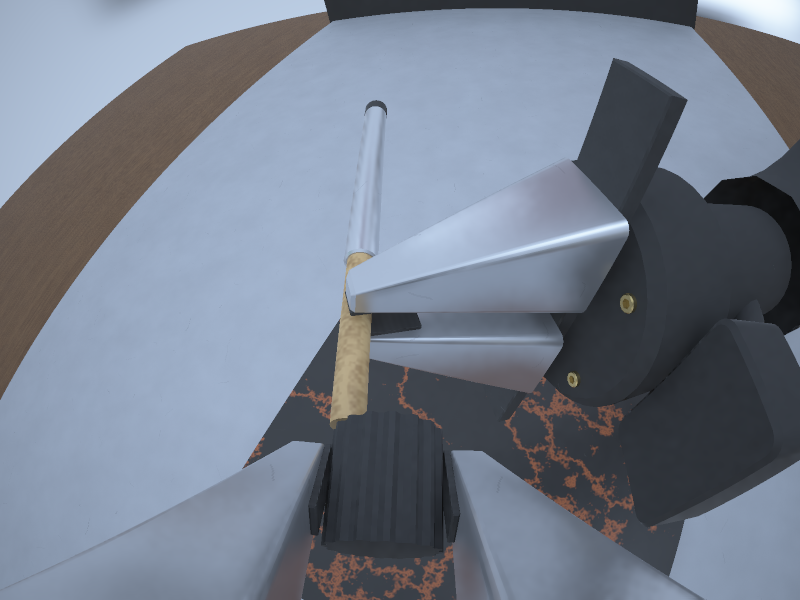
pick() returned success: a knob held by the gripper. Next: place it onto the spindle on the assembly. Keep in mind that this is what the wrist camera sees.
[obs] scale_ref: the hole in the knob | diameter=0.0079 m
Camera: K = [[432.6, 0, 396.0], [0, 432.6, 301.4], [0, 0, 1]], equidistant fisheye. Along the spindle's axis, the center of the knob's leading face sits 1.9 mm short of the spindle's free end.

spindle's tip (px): [347, 425]
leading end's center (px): [388, 435]
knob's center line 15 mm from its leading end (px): [384, 505]
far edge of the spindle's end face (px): [348, 433]
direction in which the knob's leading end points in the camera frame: [0.04, -0.75, 0.66]
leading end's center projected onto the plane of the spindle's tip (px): [388, 426]

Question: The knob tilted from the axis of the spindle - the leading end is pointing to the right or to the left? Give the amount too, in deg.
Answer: right, 2 degrees

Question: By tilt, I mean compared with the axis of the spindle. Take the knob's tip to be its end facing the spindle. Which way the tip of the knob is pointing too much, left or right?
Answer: It points too much to the right.
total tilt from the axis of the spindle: 2 degrees
